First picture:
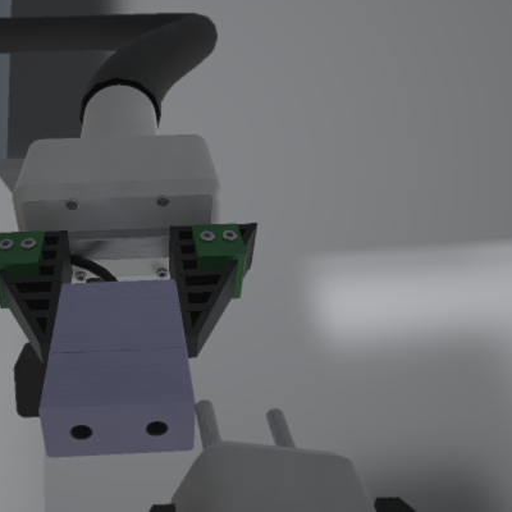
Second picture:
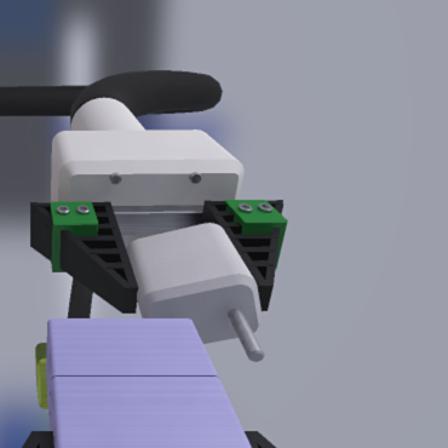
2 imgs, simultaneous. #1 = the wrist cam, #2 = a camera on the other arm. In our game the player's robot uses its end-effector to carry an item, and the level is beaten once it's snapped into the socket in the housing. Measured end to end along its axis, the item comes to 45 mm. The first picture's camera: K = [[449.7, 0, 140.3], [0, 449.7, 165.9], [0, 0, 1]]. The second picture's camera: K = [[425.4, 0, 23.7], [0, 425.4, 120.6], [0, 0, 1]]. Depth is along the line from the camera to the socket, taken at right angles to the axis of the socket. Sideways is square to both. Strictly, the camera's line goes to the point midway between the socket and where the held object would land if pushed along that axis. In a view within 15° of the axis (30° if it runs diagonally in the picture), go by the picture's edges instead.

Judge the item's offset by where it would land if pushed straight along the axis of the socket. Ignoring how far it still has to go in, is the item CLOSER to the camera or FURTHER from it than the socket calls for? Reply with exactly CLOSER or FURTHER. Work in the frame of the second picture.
FURTHER
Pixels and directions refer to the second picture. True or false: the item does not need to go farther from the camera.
True
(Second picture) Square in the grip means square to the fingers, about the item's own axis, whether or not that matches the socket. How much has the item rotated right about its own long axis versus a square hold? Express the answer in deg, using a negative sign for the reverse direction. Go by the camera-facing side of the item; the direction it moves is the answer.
-19
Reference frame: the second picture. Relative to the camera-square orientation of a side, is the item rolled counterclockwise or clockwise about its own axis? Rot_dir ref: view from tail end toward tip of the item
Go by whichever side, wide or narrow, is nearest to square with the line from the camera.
counterclockwise
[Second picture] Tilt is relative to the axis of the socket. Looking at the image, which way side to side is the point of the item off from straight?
Left
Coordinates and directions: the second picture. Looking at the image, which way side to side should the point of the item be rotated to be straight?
Right
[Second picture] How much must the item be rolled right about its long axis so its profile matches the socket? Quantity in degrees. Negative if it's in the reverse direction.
18
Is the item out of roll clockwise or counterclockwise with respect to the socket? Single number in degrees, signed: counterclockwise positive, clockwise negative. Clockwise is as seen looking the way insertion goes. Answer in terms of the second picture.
-18
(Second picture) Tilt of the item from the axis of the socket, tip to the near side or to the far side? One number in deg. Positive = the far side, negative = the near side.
1
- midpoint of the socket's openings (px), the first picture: (119, 430)
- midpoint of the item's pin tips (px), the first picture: (239, 408)
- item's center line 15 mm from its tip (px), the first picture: (258, 474)
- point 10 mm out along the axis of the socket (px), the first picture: (118, 472)
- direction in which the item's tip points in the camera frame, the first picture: [-0.08, -0.47, 0.88]
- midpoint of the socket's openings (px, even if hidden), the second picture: (117, 346)
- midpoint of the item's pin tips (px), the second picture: (221, 363)
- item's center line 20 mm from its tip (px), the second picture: (197, 306)
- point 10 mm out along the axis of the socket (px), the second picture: (110, 317)
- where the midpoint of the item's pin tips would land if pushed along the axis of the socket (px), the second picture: (223, 366)
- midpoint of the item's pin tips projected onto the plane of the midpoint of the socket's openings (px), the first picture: (238, 405)
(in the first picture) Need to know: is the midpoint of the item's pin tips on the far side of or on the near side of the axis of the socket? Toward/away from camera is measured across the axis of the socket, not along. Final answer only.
near side
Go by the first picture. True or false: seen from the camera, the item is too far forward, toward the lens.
True
